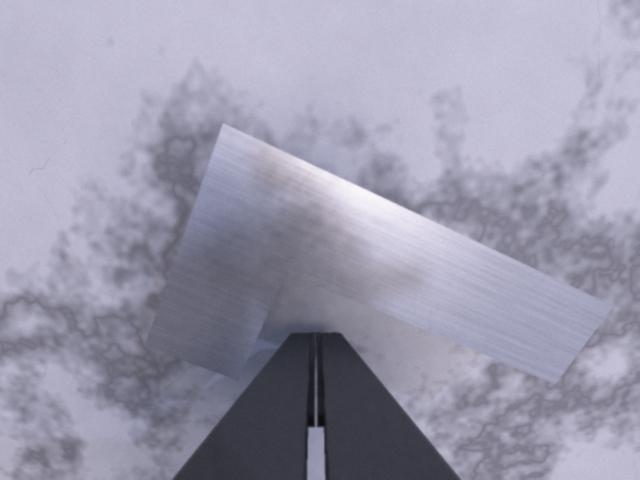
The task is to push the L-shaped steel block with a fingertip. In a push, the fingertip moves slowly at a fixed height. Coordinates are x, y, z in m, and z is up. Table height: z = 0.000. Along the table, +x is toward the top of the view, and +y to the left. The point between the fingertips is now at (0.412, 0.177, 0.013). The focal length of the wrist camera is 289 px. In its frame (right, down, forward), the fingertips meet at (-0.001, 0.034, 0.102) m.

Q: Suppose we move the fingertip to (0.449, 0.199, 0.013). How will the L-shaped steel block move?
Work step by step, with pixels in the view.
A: The push goes from (315, 336) to (247, 237).
In the view, it goes mostly up.
The center of mass is at (354, 264).
The push's line passes left of the center of mass.
Pushing up, left of the center of mass, turns it clockwise.
Answer: It slides, and turns clockwise by about 25° (seen from above).
